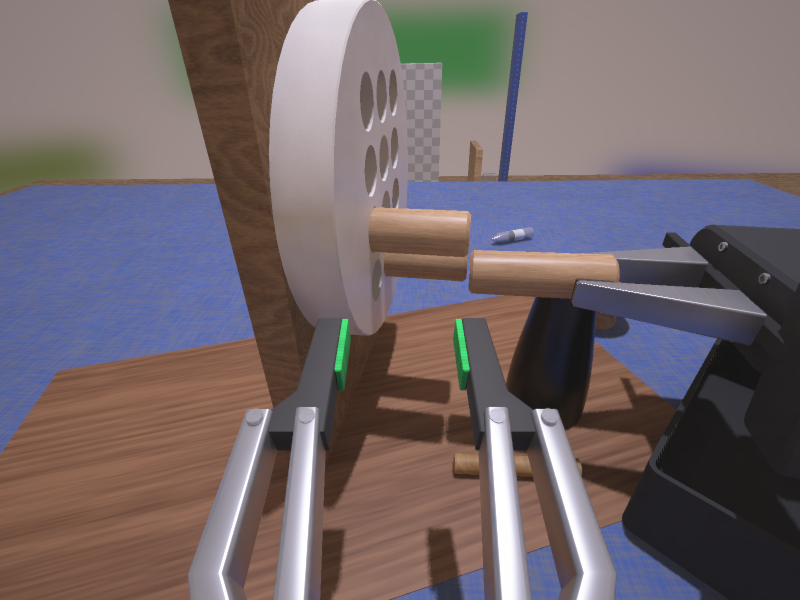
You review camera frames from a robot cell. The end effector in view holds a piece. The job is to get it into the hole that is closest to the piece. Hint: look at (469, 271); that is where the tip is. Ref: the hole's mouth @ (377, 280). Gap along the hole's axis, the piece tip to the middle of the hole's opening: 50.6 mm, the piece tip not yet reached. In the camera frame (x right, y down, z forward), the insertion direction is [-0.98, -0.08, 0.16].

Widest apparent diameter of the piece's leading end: 37 px
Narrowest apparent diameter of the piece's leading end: 1 px
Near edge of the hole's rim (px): (372, 280)
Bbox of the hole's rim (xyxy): [371, 259, 381, 301]
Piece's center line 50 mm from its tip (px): (569, 276)
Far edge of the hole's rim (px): (381, 280)
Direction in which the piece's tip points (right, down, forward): [-0.98, -0.06, 0.17]
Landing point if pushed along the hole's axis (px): (376, 265)
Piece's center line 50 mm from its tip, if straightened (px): (569, 278)
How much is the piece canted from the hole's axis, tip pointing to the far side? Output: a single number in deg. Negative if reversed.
1
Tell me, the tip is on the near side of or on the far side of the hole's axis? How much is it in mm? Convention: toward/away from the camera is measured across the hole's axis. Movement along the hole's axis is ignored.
Unclear from this view: somewhere between 8.0 mm to the near side and 3.0 mm to the far side. I'd look again from closer, or from another side.
